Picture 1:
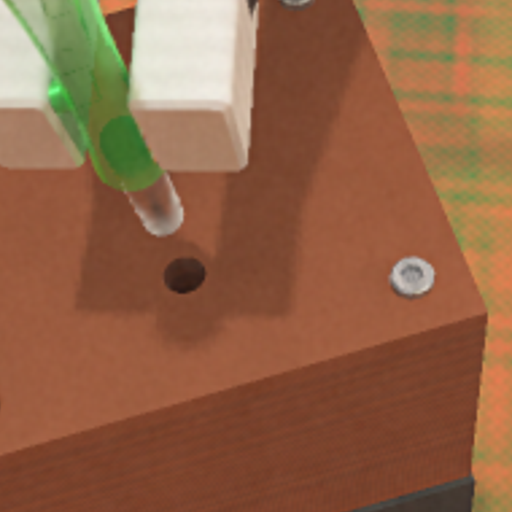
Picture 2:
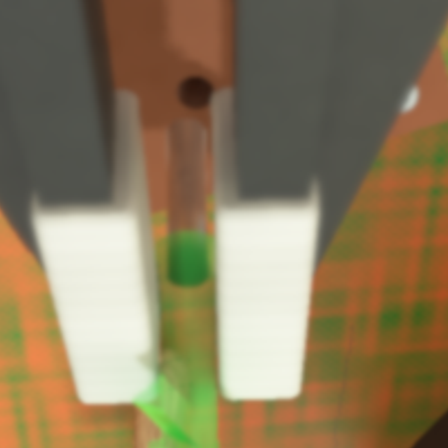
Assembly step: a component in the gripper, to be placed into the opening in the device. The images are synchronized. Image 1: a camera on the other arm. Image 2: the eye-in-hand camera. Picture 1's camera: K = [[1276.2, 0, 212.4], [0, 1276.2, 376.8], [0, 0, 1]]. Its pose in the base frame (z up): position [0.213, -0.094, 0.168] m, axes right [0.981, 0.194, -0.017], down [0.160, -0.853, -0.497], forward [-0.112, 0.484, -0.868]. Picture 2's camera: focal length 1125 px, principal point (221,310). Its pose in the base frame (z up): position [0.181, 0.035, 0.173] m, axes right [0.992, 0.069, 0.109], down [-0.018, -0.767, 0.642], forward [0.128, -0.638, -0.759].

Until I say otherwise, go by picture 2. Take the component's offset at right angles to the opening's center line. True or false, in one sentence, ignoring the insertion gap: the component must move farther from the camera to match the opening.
True, it must move farther from the camera.
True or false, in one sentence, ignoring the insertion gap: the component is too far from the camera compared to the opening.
False, it is not too far from the camera.
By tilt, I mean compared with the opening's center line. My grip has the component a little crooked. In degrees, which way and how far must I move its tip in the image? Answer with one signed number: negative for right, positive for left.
-2°
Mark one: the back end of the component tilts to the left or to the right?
right
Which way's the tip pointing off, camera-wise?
Toward the camera.
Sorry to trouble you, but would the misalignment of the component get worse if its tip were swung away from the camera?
No
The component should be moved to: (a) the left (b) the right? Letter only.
b
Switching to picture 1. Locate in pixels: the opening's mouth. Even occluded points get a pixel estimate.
(184,275)
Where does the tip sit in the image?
(162,215)
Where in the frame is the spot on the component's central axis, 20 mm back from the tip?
(118,128)
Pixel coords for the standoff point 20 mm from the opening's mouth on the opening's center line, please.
(148,146)
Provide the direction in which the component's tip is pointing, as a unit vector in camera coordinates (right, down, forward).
[0.13, 0.21, 0.97]
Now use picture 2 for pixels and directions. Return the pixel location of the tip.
(186,130)
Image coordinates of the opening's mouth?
(195,92)
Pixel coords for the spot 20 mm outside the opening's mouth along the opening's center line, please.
(191,205)
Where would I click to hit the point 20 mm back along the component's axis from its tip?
(188,295)
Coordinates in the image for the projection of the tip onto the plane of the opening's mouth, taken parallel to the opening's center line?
(188,85)
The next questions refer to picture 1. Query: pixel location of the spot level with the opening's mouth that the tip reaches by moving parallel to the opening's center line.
(177,267)
